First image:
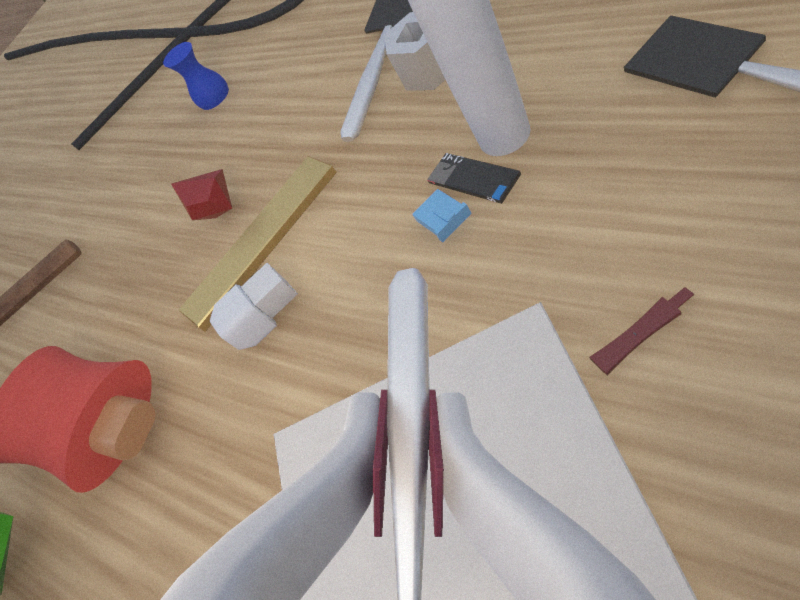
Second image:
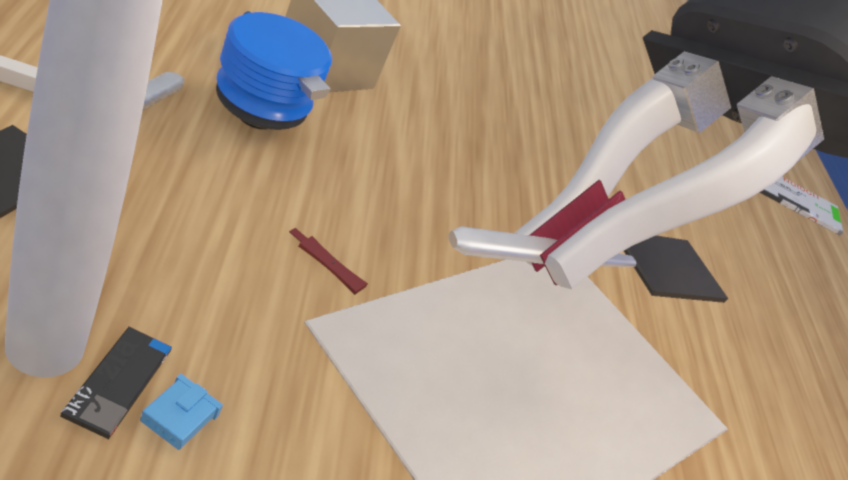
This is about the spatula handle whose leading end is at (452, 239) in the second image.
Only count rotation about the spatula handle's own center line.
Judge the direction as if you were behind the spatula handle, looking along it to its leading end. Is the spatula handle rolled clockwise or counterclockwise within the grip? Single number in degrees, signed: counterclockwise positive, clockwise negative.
23.9
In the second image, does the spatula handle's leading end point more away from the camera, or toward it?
Toward
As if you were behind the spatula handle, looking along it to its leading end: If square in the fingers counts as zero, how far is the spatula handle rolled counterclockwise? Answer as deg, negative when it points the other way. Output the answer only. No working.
23.9
